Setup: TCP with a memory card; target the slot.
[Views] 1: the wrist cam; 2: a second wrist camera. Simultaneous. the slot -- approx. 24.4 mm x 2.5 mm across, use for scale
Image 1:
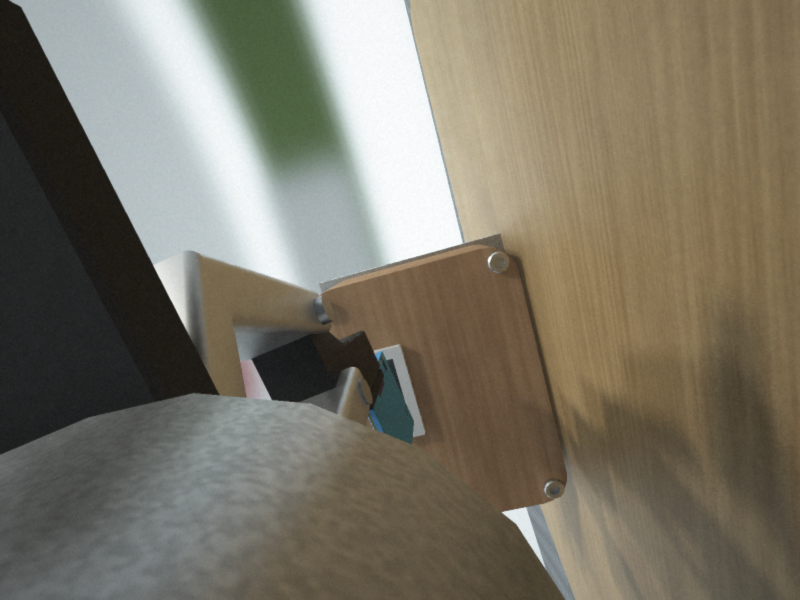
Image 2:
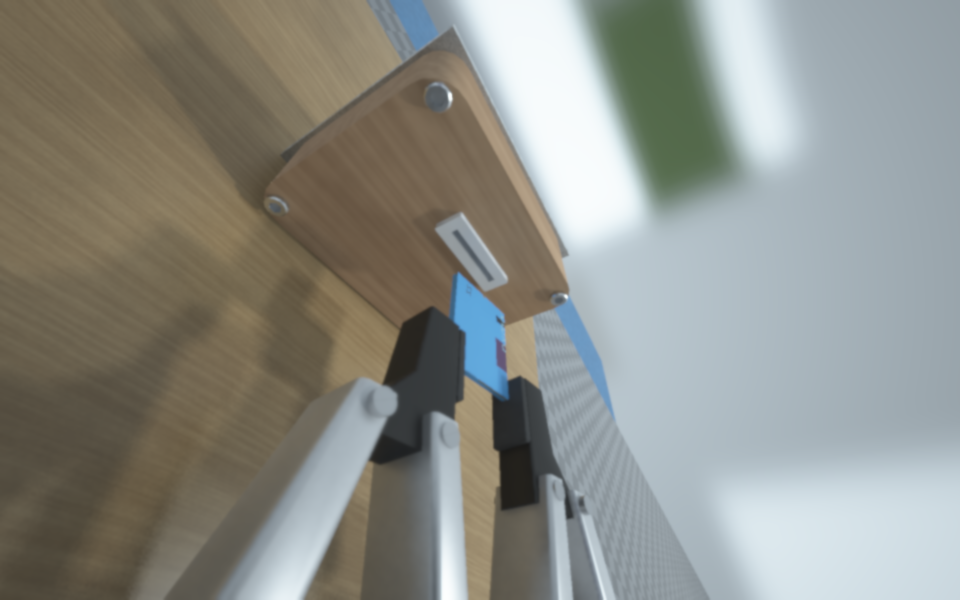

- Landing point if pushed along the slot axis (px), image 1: [398, 374]

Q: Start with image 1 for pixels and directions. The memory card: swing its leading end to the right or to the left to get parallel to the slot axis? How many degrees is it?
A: 0 degrees

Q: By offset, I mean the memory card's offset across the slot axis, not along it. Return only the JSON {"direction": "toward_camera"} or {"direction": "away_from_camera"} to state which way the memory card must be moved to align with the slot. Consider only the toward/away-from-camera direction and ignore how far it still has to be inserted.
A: {"direction": "away_from_camera"}
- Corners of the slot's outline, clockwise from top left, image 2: [450, 232], [457, 229], [494, 279], [488, 282]
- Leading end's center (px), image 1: [395, 387]
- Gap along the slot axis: 11 mm

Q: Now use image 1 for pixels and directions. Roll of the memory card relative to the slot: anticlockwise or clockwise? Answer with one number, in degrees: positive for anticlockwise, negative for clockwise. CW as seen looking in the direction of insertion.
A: 8

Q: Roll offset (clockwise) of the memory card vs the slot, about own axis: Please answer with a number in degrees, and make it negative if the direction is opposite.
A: -8
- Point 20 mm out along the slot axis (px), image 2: [472, 300]
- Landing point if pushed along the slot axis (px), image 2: [479, 272]
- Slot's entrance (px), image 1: [399, 394]
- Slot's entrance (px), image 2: [473, 257]
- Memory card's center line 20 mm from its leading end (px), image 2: [479, 345]
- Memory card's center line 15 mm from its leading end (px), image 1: [390, 408]
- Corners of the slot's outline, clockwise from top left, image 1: [385, 360], [392, 358], [412, 426], [405, 428]
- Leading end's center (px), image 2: [479, 295]

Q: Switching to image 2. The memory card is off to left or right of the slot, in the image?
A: Right

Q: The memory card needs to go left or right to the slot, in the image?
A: Left
